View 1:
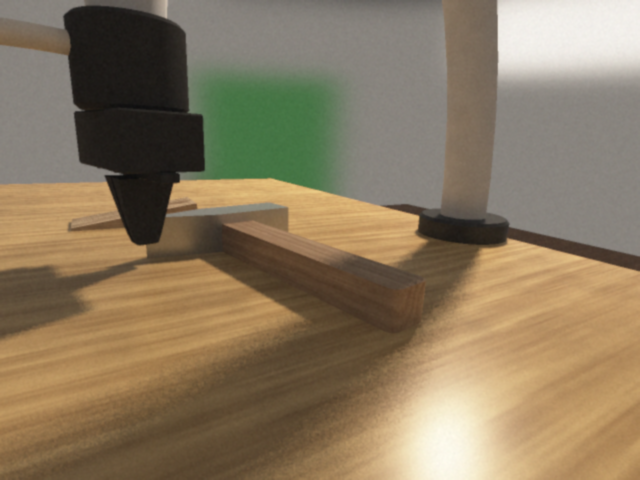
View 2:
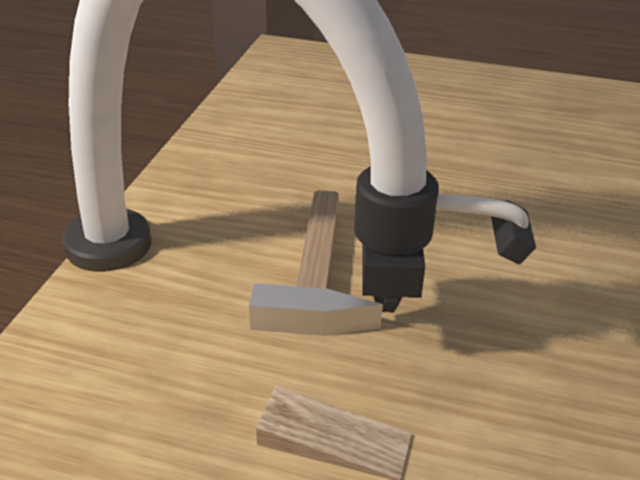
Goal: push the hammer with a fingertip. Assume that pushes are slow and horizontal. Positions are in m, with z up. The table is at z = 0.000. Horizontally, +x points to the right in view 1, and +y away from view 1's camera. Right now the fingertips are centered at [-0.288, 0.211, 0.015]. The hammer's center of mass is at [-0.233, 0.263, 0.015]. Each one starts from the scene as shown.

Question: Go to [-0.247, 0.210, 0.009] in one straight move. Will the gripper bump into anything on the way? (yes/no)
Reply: no

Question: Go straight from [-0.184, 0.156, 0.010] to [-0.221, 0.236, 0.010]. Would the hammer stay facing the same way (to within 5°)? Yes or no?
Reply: No

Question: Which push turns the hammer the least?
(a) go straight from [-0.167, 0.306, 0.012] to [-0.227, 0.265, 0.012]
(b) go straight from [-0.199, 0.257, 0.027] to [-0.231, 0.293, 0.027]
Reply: (a)

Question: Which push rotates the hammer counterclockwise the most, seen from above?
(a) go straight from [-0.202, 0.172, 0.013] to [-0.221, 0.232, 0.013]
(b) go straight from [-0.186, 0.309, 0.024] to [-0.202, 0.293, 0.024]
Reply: (a)

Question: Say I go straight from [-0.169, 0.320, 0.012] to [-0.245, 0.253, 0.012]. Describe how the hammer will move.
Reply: It slides along with almost no turn.

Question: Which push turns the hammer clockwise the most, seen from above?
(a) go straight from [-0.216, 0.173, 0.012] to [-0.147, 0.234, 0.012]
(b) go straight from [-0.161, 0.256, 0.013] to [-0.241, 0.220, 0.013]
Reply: (b)

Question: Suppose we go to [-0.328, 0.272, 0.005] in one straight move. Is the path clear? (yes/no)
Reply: no

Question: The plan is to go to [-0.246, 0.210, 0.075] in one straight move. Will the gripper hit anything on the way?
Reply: No.
